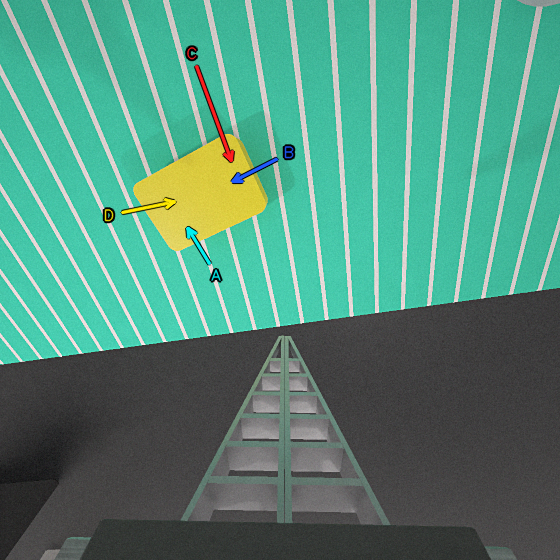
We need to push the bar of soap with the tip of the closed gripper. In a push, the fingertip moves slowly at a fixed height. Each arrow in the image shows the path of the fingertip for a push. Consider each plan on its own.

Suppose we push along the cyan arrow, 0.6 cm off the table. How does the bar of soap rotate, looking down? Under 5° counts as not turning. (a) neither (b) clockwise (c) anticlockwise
b

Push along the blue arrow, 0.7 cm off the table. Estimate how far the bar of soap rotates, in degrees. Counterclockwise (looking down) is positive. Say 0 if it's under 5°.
0
